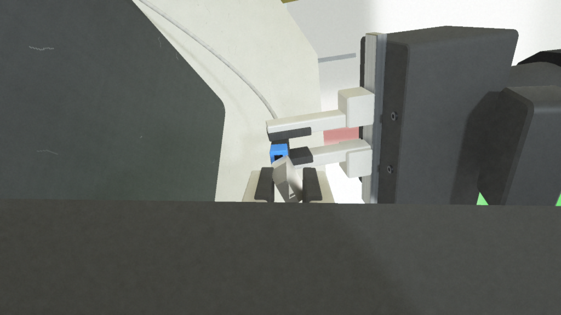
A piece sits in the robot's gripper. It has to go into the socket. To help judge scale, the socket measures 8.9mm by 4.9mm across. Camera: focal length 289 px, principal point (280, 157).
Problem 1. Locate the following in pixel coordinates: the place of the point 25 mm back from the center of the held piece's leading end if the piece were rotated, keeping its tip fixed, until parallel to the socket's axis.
(286, 188)

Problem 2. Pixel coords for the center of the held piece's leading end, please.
(288, 163)

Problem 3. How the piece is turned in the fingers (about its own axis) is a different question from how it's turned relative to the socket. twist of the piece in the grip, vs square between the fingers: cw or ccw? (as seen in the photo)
ccw

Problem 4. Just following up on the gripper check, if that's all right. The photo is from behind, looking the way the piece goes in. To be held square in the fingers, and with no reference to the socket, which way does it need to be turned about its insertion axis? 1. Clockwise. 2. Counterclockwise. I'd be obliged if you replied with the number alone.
1

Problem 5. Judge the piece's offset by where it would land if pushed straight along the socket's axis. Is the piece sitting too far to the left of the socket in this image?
No

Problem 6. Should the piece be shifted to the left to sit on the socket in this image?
Yes

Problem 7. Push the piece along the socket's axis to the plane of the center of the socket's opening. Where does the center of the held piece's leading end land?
(288, 161)

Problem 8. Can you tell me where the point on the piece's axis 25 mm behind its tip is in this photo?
(287, 172)

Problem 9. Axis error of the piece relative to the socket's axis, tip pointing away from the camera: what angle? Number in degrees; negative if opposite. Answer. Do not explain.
19

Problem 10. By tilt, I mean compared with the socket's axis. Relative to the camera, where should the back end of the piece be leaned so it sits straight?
Away from the camera

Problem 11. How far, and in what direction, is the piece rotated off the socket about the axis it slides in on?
24 degrees counterclockwise

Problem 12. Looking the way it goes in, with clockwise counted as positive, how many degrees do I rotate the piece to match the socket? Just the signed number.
+24

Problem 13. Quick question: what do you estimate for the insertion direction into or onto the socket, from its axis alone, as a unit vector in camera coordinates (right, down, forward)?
[0.05, -0.46, 0.89]

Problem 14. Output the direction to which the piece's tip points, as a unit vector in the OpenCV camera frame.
[0.03, -0.15, 0.99]

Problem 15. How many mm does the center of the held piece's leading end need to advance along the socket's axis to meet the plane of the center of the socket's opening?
2.5 mm

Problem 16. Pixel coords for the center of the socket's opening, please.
(279, 161)

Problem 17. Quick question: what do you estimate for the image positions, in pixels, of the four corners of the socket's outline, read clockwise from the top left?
(273, 155), (282, 154), (284, 168), (275, 169)
